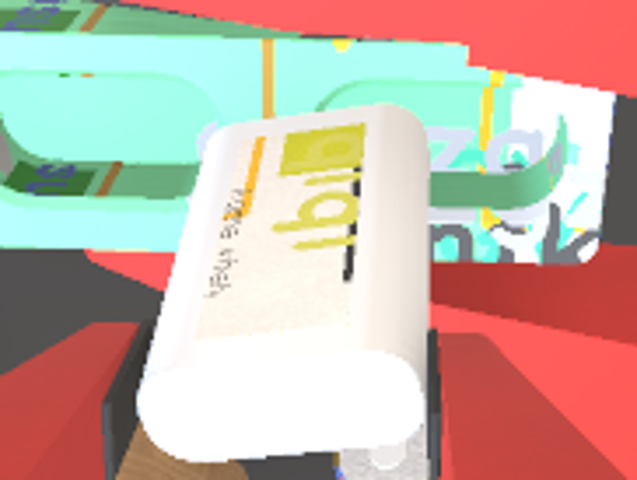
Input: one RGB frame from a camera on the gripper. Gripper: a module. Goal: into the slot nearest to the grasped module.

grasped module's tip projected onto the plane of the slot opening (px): (319, 143)
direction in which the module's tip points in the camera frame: [0.05, -0.60, 0.80]
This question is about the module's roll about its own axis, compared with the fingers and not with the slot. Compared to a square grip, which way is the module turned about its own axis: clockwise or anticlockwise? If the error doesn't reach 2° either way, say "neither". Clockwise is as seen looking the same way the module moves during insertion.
anticlockwise
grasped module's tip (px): (317, 155)
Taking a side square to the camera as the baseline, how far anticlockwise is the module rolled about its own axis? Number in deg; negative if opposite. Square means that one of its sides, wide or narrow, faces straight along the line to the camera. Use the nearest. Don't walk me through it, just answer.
19
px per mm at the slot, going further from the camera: 6.2
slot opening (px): (442, 152)
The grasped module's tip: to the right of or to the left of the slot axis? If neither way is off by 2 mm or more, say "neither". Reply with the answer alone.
left
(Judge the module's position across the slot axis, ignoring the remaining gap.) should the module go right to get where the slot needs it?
yes
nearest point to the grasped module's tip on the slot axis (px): (442, 164)
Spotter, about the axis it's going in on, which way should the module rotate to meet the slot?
Clockwise
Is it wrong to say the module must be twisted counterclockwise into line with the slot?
Yes
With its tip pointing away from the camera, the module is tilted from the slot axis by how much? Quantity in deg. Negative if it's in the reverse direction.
-10
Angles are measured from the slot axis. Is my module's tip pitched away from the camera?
No.
